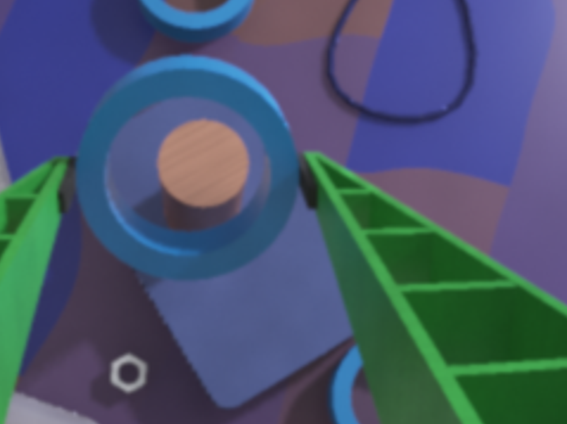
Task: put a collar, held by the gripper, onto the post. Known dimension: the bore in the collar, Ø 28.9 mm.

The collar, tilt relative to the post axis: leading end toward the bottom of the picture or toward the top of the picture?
Up
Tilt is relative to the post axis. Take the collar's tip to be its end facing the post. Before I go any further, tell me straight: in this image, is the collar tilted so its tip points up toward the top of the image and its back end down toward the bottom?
Yes
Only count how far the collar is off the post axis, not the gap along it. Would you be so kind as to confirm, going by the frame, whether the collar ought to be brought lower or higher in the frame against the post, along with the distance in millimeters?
Higher, 14.4 mm
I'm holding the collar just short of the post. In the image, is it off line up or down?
down
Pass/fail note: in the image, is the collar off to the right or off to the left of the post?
Off to the left
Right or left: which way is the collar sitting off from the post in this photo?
left
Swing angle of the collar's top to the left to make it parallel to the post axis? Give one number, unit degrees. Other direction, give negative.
1
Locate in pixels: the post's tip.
[203, 162]
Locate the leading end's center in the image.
[187, 159]
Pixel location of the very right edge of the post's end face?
[248, 163]
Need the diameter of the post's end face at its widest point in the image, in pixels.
90
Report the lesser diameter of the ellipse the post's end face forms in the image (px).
86
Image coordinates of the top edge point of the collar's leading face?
[189, 55]
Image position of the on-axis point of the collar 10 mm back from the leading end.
[187, 175]
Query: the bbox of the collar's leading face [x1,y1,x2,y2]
[82, 56, 290, 255]
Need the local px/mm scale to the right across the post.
4.1
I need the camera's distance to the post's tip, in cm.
22.6 cm
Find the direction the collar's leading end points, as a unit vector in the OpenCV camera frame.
[-0.04, -0.29, 0.95]
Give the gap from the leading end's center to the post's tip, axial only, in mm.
50.9
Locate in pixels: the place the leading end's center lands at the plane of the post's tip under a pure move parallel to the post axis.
[188, 220]
